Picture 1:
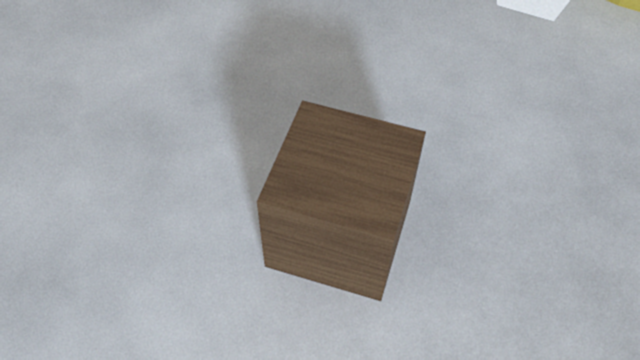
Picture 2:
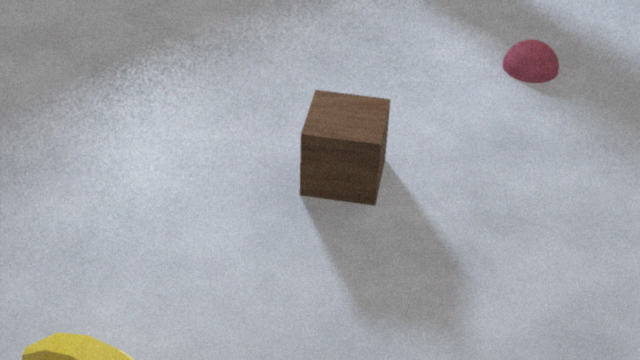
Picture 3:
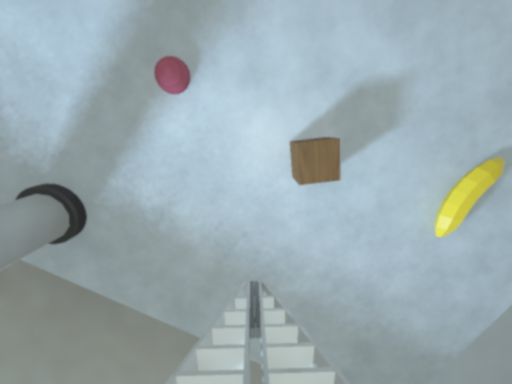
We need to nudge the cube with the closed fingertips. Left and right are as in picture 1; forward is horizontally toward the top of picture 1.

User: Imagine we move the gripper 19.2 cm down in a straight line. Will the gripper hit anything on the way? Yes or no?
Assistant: No
